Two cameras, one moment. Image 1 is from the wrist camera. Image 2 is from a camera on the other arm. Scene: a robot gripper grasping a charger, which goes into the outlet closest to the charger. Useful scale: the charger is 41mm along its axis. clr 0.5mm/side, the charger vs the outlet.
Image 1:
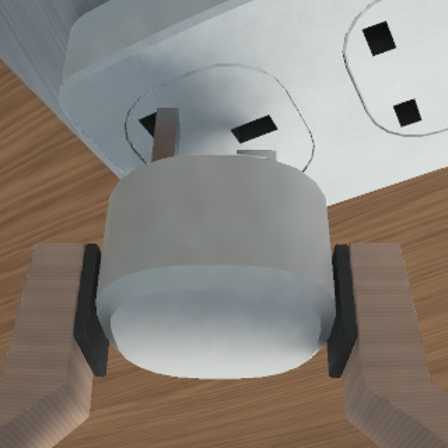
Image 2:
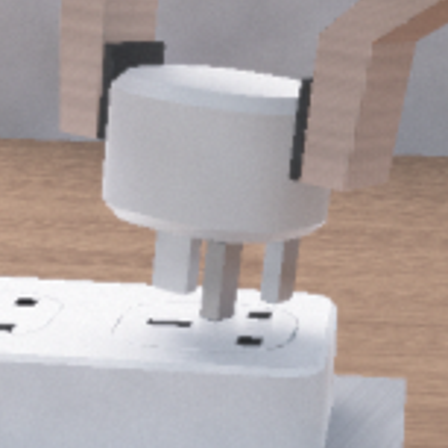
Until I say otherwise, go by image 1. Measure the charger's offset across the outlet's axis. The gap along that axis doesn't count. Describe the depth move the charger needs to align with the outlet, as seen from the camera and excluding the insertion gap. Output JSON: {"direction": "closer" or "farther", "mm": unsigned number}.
{"direction": "farther", "mm": 2.1}
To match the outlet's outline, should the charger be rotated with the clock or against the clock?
against
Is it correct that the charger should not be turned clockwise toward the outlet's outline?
Yes
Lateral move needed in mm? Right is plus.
0.8 mm
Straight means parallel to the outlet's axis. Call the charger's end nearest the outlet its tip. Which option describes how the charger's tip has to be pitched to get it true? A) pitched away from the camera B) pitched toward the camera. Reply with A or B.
A
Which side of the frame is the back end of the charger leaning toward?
Left
